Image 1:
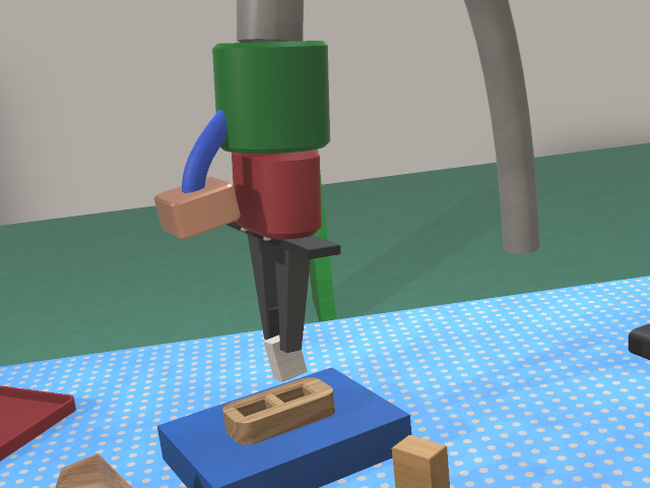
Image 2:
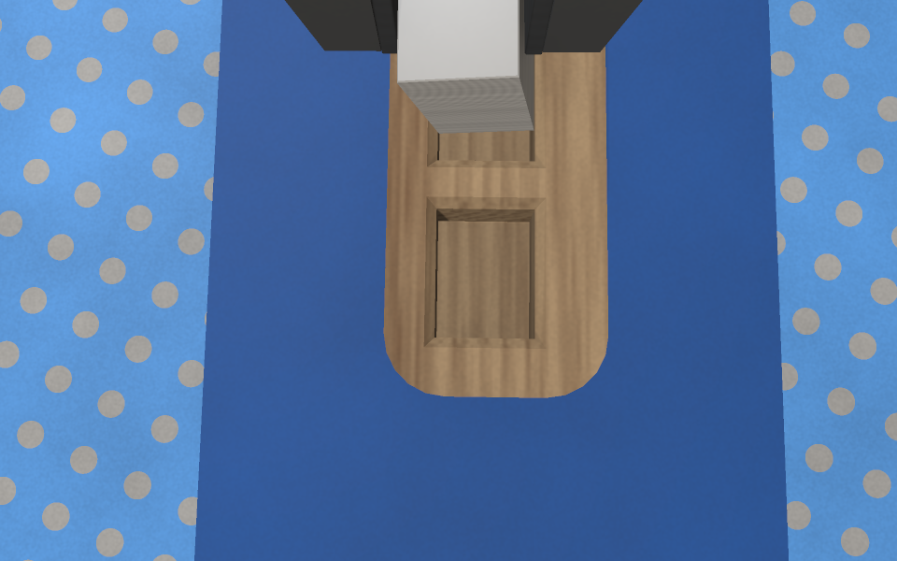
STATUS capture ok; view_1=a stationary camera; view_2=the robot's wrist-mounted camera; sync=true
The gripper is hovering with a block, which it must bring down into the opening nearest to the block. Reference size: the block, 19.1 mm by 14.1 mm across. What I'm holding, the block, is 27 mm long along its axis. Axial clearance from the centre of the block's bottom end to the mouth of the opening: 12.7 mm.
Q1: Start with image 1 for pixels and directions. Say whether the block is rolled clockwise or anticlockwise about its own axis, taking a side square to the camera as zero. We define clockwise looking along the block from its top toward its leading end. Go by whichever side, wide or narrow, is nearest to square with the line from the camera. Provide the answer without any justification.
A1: anticlockwise
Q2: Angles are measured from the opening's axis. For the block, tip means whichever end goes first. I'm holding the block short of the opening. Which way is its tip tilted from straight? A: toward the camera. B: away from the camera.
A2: A
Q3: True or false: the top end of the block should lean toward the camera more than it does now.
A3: True
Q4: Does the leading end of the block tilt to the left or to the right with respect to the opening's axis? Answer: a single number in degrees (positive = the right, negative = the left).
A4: 8
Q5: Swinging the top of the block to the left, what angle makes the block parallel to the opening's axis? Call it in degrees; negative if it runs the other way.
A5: -8
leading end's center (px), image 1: [290, 375]
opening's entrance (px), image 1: [293, 392]
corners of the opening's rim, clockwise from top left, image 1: [274, 393], [301, 384], [313, 391], [285, 401]
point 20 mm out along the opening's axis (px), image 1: [290, 365]
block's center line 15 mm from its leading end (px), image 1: [284, 354]
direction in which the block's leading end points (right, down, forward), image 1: [0.25, 0.95, 0.17]
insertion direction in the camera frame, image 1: [0.11, 0.96, 0.27]
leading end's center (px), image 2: [486, 68]
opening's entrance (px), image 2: [487, 95]
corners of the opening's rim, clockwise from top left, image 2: [439, 33], [536, 34], [536, 158], [437, 157]
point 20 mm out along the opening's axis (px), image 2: [492, 44]
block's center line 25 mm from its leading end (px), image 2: [460, 3]
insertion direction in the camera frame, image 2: [0.01, 0.12, 0.99]
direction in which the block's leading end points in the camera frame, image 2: [0.17, 0.03, 0.98]
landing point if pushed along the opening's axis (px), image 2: [483, 98]
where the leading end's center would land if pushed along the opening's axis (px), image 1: [292, 392]
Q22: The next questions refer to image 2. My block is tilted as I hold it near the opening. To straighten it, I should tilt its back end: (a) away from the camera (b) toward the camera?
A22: a
